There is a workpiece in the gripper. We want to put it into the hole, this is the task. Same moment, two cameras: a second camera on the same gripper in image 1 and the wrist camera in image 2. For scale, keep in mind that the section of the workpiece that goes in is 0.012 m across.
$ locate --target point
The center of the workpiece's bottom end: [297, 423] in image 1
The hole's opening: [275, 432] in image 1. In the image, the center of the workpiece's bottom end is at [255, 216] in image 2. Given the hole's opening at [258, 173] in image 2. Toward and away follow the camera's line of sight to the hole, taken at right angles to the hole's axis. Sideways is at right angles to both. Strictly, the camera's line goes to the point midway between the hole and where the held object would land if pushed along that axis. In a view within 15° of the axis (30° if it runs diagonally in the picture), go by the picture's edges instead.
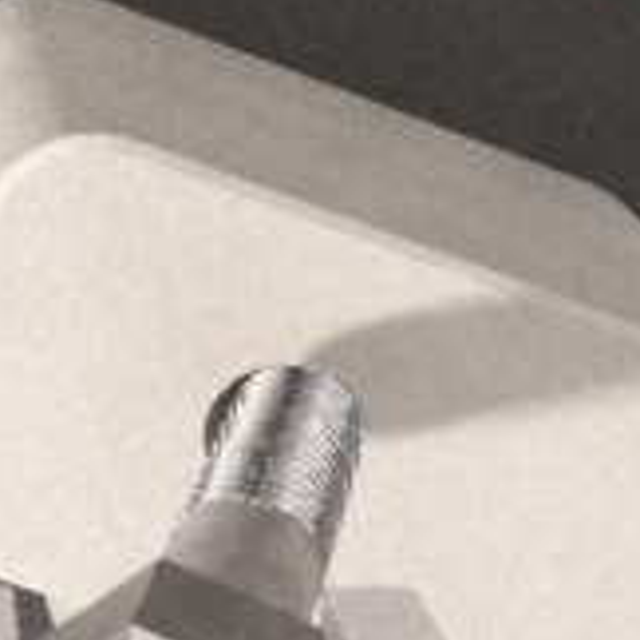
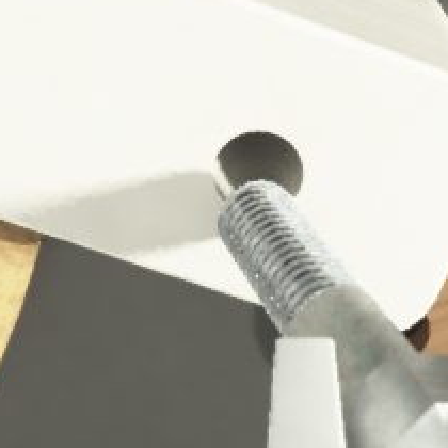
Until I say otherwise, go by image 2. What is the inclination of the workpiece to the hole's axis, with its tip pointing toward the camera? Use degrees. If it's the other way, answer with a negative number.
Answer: 3

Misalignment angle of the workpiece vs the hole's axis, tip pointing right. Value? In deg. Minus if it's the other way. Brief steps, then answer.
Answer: Tip at [255, 216]
50 mm back along its center line: [402, 420]
If it were straight, that would be at [252, 413]
The difference has a component of 152.8 px right
At about 9.5 px/mm, that's 152.8 / 9.5 = 16.1 mm
Its tail end leans asin(16.1 / 50) = 19° that way, so its tip points left
=> -19

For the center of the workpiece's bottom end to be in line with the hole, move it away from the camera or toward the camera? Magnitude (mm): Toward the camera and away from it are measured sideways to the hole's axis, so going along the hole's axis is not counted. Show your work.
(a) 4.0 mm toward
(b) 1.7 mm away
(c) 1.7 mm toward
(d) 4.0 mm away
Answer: Image 2: tip at [255, 216], hole at [258, 173]
Image 1: tip at [297, 423], hole at [275, 432]
Let g be the gap along the axis, d the offset away from image 2's camera, and s the offset to the right in image 2
s ≈ -0.4 mm
In image 2 it looks 6.2 mm out along the axis: 0.38 g + 0.93 d = 6.2
In image 1 it looks -0.1 mm out along the axis: 0.46 g - 0.8 d - 0.38 s = -0.1
Solving: g = 6.5 mm, d = 4.0 mm
=> a
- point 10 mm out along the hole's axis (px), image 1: [296, 482]
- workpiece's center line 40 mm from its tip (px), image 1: [220, 628]
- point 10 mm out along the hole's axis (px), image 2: [258, 200]
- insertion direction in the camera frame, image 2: [0.00, -0.37, 0.93]
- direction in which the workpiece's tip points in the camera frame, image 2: [-0.32, -0.40, 0.86]
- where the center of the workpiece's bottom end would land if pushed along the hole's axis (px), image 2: [255, 198]
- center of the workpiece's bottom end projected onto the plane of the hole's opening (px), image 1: [283, 392]
